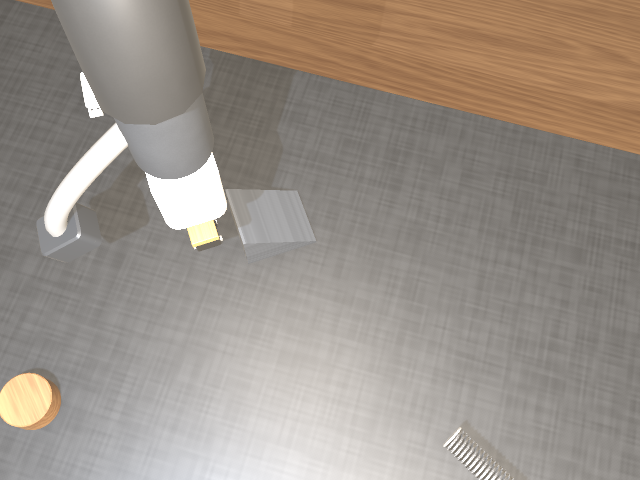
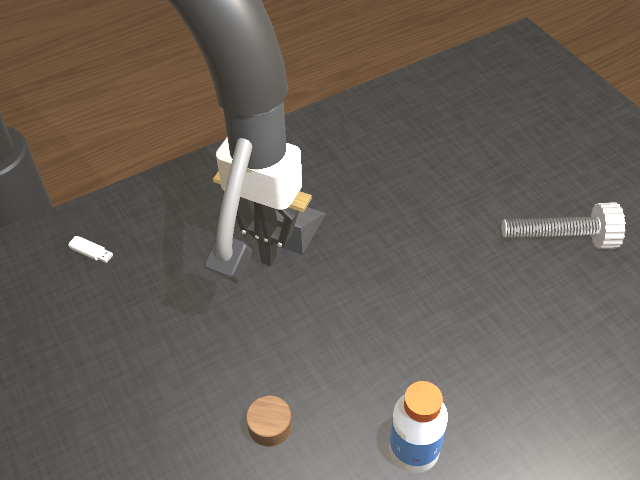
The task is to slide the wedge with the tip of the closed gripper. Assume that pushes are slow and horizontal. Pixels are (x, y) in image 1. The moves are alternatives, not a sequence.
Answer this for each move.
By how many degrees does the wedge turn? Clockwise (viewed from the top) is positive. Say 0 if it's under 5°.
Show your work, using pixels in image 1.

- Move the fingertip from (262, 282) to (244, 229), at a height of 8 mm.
Center of mass: (262, 223)
Looking along the push, its line passes 16 mm left of the center of mass.
Pushing on the left turns it clockwise.
Answer: 35

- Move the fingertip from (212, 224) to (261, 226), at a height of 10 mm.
Center of mass: (262, 223)
Looking along the push, its line passes 1 mm right of the center of mass.
That leaves almost no lever to turn it.
Answer: 0

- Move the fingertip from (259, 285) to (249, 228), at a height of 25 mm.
Center of mass: (262, 223)
Looking along the push, its line passes 11 mm left of the center of mass.
Pushing on the left turns it clockwise.
Answer: 18

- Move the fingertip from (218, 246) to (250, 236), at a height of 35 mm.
Center of mass: (262, 223)
Looking along the push, its line passes 16 mm right of the center of mass.
Pushing on the right turns it counterclockwise.
Answer: -13
